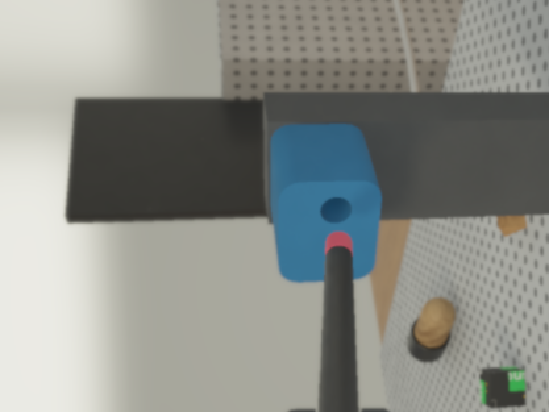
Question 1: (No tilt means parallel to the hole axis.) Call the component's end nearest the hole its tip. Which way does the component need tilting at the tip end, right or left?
Left

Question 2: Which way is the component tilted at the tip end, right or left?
Right

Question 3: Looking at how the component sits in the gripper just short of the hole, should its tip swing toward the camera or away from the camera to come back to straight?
Its tip should swing 20° toward the camera.

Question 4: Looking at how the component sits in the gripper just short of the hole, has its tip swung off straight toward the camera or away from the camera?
Its tip has swung 20° away from the camera.

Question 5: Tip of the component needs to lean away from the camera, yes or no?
No

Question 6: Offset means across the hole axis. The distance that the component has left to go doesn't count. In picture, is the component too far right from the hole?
No
